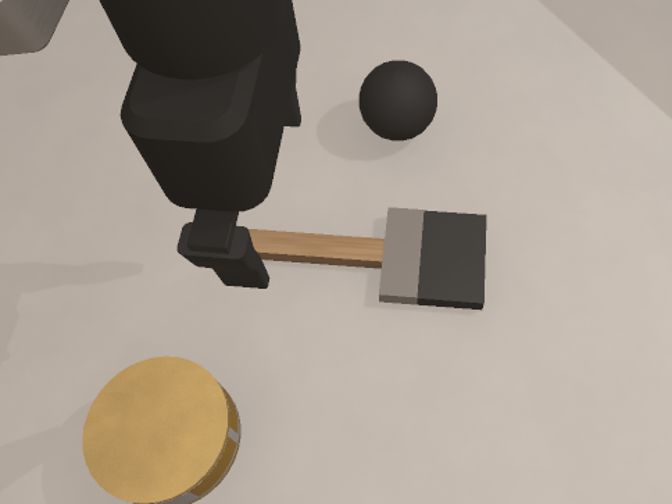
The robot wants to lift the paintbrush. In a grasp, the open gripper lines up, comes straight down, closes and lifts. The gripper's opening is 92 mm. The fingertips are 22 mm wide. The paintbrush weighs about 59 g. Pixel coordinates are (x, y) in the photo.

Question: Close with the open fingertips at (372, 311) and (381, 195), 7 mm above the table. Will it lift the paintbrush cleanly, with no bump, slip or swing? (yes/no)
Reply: yes
